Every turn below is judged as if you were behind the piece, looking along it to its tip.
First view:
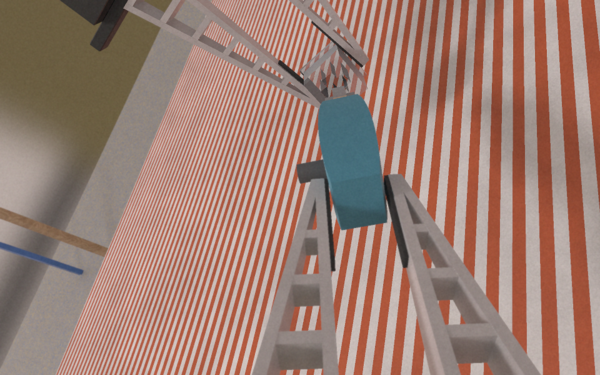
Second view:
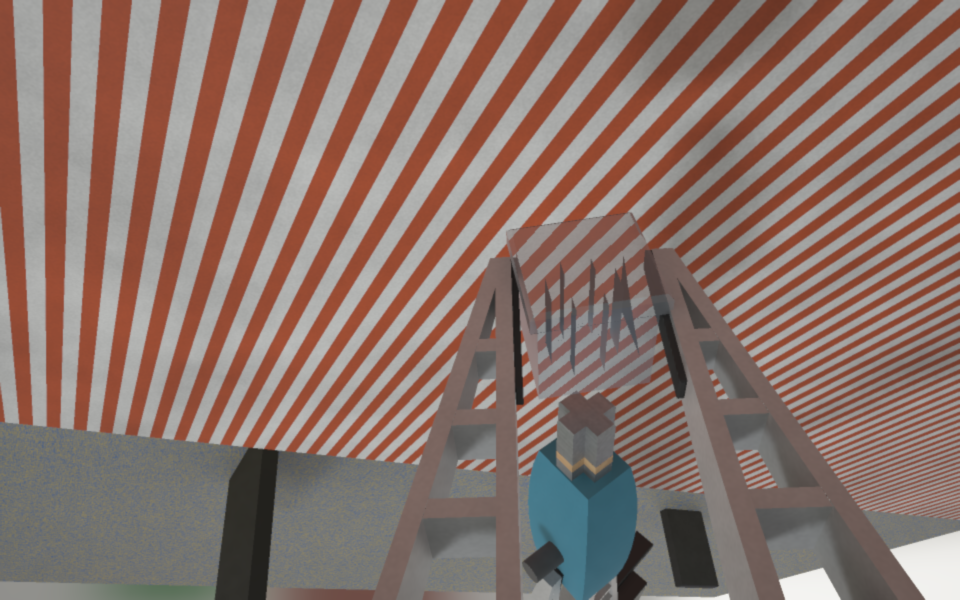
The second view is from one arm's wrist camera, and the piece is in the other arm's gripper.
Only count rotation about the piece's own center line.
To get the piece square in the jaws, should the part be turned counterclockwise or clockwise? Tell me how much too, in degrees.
clockwise, 8°
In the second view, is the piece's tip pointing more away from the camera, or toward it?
toward
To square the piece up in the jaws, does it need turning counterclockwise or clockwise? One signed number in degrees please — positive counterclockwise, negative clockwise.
-8
